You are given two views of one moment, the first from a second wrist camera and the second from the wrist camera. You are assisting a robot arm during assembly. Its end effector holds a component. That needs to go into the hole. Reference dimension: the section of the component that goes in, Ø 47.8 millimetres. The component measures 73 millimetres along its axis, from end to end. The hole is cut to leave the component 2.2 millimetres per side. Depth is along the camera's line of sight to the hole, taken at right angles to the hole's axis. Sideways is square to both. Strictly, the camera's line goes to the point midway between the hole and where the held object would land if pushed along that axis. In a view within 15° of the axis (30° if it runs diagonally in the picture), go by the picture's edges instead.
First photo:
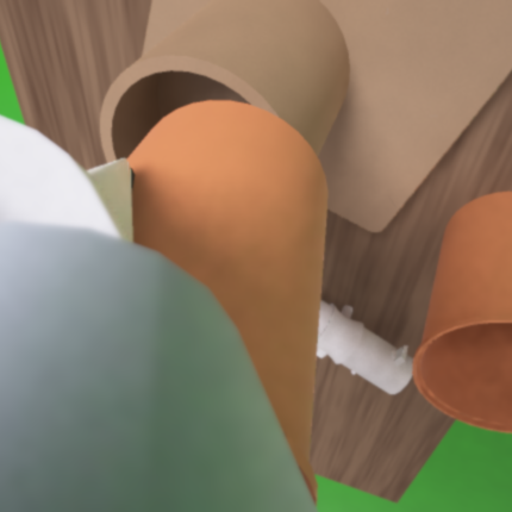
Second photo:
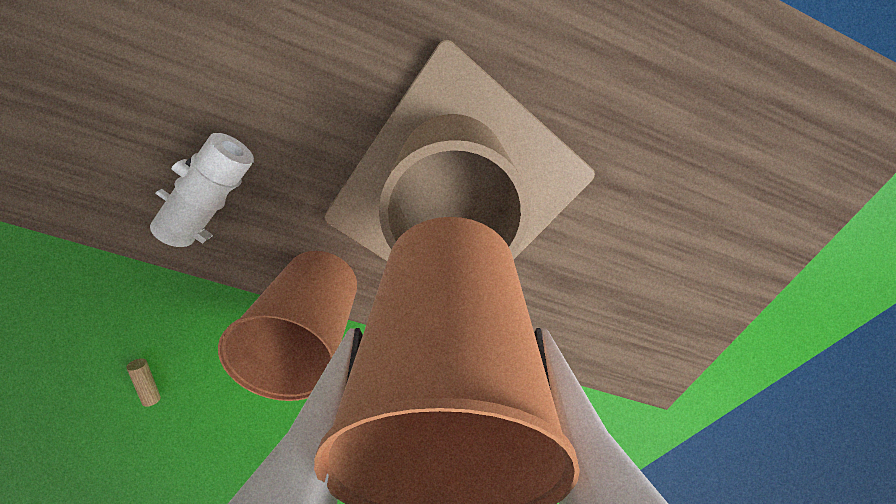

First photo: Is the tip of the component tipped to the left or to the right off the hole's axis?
left

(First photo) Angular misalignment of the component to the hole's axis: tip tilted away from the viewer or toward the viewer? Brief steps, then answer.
Tip at [230, 194]
30 mm back along its center line: [198, 275]
If it were straight, that would be at [179, 274]
The difference has a component of 8.4 px toward the viewer
At about 3.05 px/mm, that's 8.4 / 3.05 = 2.8 mm
Its tail end leans asin(2.8 / 30) = 5° that way, so its tip points away from the viewer
Answer: away

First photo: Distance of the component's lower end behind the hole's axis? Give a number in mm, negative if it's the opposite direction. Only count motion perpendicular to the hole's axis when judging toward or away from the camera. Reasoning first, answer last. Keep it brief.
The first photo: tip at [230, 194], hole at [195, 165]
The second photo: tip at [450, 270], hole at [454, 217]
Let g be the gap along the axis, d the offset away from the first photo's camera, and s the offset to the right in the first photo
s ≈ 11.6 mm
In the first photo it looks 0.1 mm out along the axis: 0.65 g + 0.76 d - 0.05 s = 0.1
In the second photo it looks 20.2 mm out along the axis: 0.39 g - 0.72 d + 0.57 s = 20.2
Solving: g = 14.2 mm, d = -11.2 mm
Answer: -11.2
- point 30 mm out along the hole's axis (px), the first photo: [145, 230]
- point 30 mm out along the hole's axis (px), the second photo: [455, 253]
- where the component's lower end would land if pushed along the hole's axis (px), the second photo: [450, 253]
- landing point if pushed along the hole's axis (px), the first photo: [249, 164]
